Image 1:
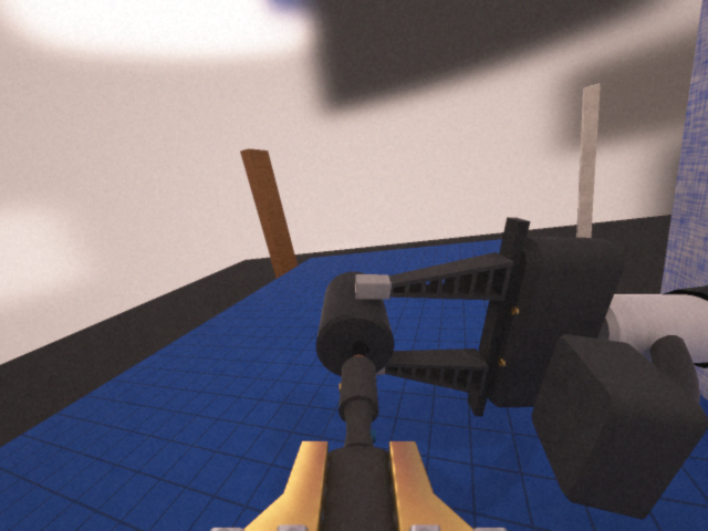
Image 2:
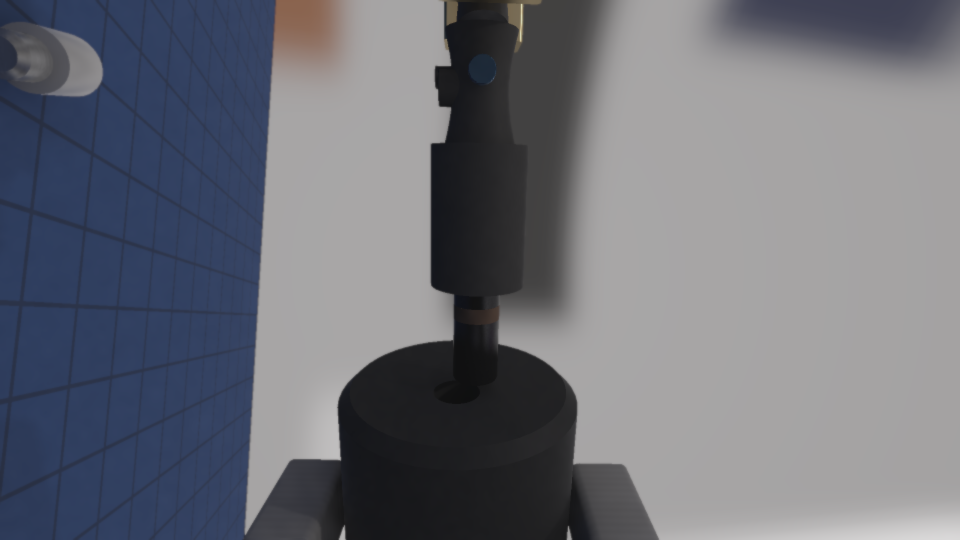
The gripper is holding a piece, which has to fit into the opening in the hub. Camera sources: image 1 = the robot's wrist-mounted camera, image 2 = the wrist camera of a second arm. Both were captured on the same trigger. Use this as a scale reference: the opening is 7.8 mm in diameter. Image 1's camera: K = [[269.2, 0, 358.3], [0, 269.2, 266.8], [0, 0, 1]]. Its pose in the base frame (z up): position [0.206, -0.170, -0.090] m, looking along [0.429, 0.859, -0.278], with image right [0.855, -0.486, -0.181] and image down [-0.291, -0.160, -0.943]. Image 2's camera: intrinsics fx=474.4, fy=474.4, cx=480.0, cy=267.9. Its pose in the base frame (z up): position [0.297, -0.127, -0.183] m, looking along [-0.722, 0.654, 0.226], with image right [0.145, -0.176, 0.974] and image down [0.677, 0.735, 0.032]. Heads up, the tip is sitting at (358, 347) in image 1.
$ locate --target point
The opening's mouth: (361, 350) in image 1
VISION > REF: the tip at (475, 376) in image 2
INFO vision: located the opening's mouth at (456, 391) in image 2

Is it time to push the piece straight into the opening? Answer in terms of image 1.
Not yet. Swing the piece's back end 2 degrees right, pivoting on its tip. Shift the piece 1.5 mm right and 3.1 mm away from the camera. Then slide it straight in.
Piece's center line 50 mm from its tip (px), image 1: (358, 443)
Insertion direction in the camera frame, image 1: [-0.04, -0.34, 0.94]
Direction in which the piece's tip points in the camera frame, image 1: [0.00, -0.34, 0.94]
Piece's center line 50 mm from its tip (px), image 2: (481, 58)
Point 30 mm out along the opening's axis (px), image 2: (458, 211)
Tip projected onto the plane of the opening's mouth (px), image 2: (474, 386)
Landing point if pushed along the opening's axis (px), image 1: (358, 345)
